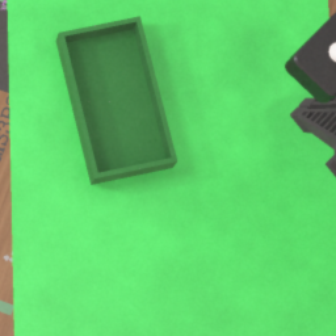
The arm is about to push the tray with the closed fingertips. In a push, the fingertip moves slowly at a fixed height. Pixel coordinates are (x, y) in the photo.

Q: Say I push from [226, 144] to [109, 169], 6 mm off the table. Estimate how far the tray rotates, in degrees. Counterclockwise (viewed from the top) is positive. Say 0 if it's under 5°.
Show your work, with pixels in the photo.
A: In the photo, it goes mostly left.
The center of mass is at [115, 101].
The push's line passes below the center of mass.
Pushing left, below the center of mass, turns it clockwise.
Answer: -39
